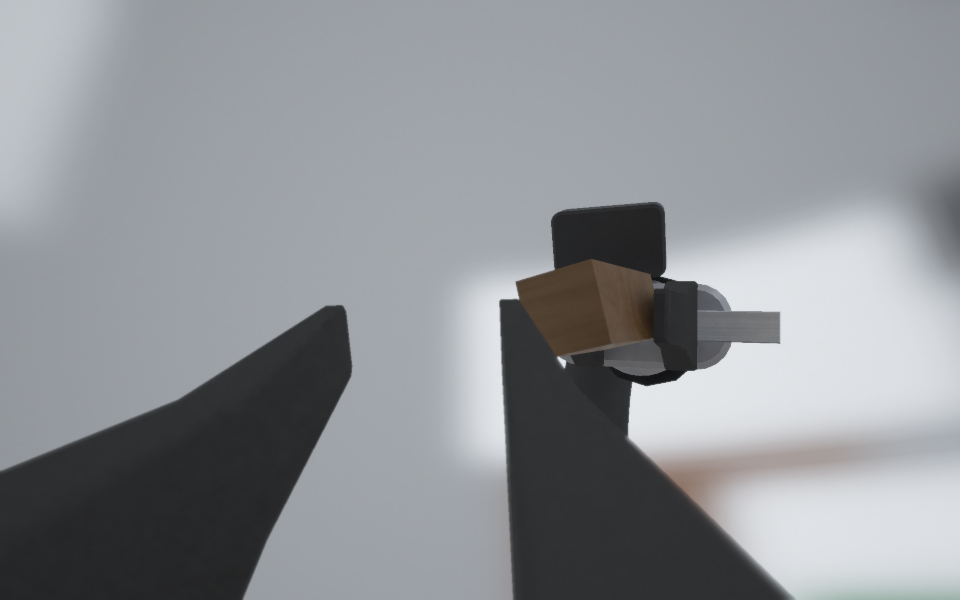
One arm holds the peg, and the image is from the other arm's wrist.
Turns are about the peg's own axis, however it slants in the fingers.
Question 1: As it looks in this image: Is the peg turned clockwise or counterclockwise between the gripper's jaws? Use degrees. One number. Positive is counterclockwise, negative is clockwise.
14
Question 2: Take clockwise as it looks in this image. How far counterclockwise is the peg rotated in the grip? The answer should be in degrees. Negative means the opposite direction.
14
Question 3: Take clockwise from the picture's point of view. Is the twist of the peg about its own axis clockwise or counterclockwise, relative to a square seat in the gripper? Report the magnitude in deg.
counterclockwise, 14 degrees
